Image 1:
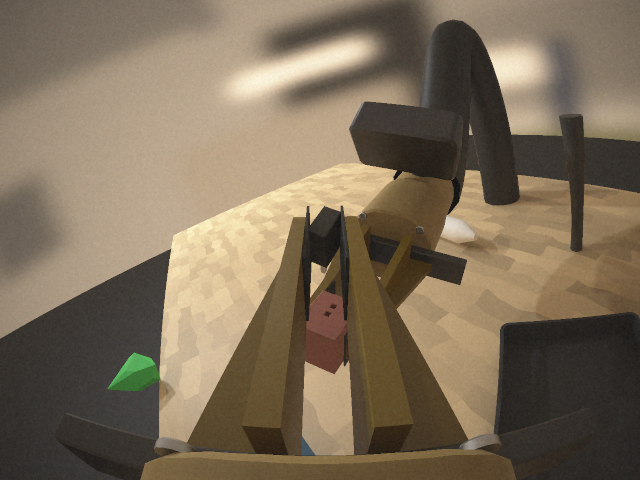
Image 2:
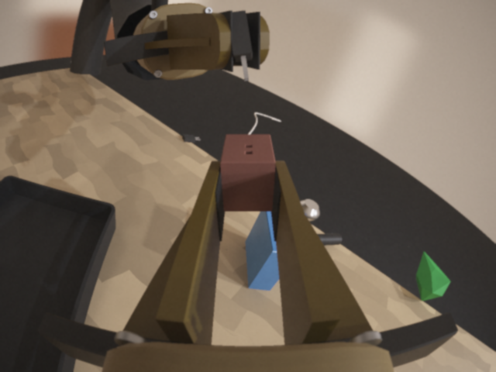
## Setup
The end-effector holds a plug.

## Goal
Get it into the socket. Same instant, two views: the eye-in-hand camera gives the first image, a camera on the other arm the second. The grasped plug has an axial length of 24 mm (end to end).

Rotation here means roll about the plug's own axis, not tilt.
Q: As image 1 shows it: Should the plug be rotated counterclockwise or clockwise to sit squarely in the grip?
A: counterclockwise

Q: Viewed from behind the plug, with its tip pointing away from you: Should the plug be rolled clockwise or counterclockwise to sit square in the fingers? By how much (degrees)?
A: counterclockwise, 28°
